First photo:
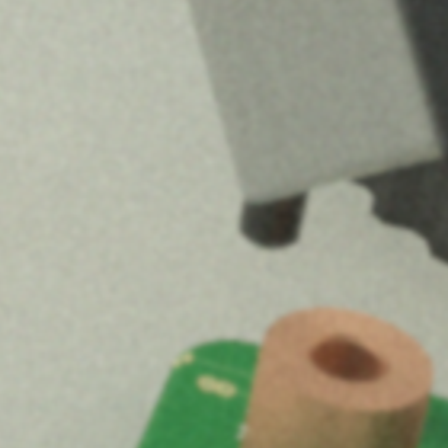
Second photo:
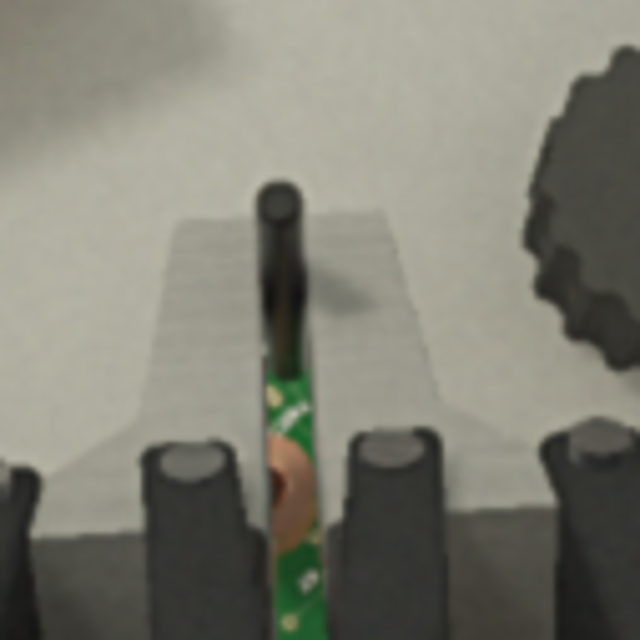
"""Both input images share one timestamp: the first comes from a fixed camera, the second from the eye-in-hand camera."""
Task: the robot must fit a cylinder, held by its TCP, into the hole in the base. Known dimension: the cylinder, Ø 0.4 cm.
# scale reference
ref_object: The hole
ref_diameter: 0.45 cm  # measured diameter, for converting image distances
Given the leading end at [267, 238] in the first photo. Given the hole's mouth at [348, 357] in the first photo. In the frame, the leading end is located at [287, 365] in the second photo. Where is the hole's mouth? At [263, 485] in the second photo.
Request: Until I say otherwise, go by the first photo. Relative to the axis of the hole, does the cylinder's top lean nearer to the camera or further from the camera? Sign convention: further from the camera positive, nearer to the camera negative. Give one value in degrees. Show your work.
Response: If it were straight, the cylinder would be seen about 58° from end-on
It's seen about 58° from end-on
Its top leans 58 - 58 = 0°
=> 0

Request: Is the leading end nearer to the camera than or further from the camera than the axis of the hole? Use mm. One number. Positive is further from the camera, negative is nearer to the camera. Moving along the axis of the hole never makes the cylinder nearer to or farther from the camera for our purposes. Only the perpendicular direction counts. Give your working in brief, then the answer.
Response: The first photo: leading end at [267, 238], hole at [348, 357]
The second photo: leading end at [287, 365], hole at [263, 485]
Let g be the gap along the axis, d the offset away from the first photo's camera, and s the offset to the right in the first photo
s ≈ -6.4 mm
In the first photo it looks 6.2 mm out along the axis: 0.83 g + 0.55 d + 0.01 s = 6.2
In the second photo it looks 3.9 mm across the axis (right is positive): 0.76 d + 0.65 s = 3.9
Solving: g = 0.5 mm, d = 10.6 mm
=> 10.6

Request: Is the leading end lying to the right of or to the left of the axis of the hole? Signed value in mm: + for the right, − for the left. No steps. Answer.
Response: -6.4
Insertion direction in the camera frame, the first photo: [-0.11, 0.89, 0.45]
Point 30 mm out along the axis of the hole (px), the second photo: [254, 410]
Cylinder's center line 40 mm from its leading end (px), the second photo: [280, 234]
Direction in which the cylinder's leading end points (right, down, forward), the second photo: [-0.04, 0.36, 0.93]
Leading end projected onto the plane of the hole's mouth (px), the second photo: [287, 366]
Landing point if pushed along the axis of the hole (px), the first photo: [266, 243]

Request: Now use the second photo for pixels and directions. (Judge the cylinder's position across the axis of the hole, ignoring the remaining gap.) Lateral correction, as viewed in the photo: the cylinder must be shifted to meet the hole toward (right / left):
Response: Left

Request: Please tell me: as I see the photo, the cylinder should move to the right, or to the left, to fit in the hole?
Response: To the left
